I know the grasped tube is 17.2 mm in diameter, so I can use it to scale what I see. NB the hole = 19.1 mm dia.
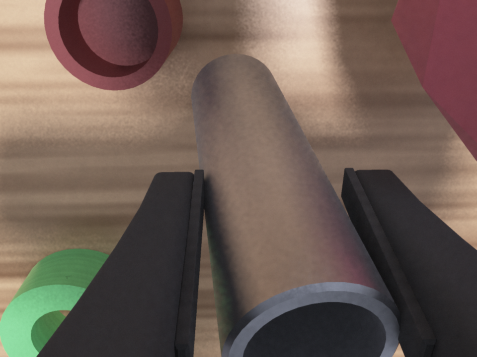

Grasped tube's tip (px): (234, 96)
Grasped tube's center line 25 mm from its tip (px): (254, 159)

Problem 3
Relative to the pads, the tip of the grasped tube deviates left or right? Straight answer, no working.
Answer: Left
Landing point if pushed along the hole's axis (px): (234, 92)

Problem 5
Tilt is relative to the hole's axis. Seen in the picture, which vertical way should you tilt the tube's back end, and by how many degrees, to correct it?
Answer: Up, 9°

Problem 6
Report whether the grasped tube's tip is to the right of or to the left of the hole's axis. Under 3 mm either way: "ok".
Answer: Right
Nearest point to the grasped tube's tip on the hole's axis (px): (104, 29)

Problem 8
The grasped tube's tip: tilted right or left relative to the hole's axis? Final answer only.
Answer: Left

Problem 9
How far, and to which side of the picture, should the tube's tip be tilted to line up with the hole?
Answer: 6° to the right
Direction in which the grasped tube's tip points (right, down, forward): [-0.13, -0.54, 0.83]
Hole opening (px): (108, 28)
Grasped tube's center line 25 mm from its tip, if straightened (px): (236, 136)

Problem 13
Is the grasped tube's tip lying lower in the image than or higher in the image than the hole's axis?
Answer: Lower

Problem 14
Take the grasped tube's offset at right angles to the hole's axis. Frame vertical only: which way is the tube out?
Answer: Toward the bottom
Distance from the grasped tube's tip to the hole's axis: 27.4 mm
